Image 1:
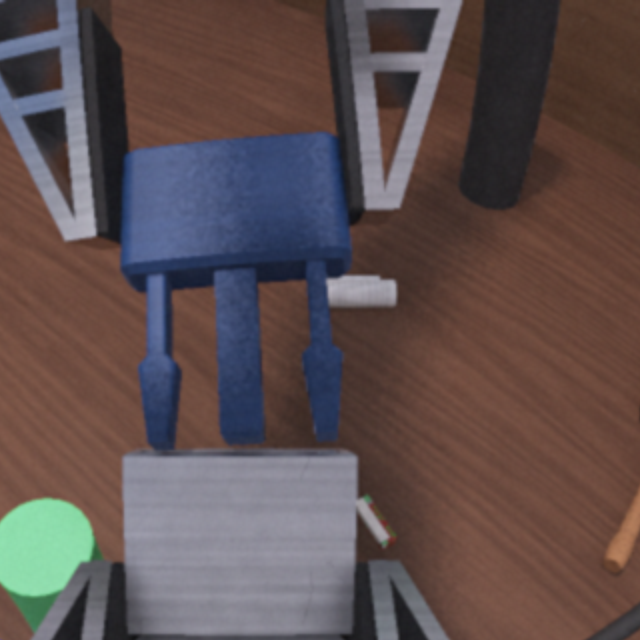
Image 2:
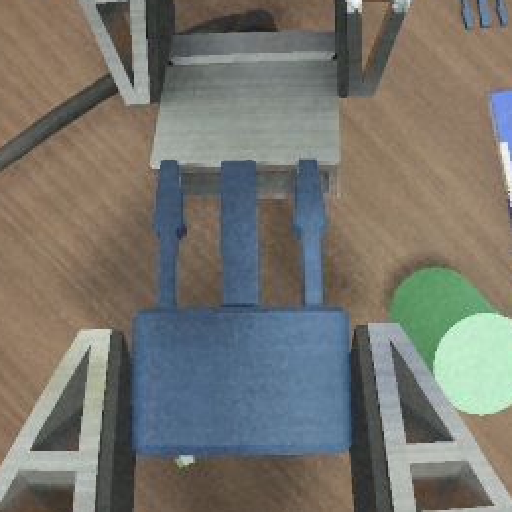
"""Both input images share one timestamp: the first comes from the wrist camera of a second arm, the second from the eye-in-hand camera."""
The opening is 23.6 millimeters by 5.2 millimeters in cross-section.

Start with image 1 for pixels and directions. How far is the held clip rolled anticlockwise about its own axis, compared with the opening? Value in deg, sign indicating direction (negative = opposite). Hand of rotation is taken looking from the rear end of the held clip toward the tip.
-6
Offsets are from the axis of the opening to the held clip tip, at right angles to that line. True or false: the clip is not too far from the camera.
True
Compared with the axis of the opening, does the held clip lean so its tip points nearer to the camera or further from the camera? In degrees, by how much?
Nearer, 16°
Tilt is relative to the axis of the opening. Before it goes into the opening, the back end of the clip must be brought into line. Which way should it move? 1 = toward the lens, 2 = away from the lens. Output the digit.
1
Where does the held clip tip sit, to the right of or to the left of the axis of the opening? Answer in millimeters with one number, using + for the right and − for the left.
0.4
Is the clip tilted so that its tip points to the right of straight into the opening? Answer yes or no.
yes
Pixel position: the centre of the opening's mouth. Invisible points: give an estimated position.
(240, 450)
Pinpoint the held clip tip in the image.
(243, 441)
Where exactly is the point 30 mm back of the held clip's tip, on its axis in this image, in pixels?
(234, 205)
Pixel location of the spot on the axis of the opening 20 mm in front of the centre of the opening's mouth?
(240, 282)
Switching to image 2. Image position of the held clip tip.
(238, 165)
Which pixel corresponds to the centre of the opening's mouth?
(246, 183)
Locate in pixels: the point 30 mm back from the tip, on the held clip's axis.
(240, 388)
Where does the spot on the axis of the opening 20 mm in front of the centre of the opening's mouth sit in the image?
(237, 306)
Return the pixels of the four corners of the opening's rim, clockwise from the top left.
(161, 173), (328, 170), (329, 193), (168, 196)
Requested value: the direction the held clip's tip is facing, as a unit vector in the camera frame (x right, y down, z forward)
[-0.02, -0.98, 0.22]
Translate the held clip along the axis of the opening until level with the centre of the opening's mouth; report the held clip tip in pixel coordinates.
(239, 157)
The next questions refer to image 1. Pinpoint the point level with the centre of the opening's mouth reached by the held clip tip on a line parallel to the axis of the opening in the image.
(243, 453)
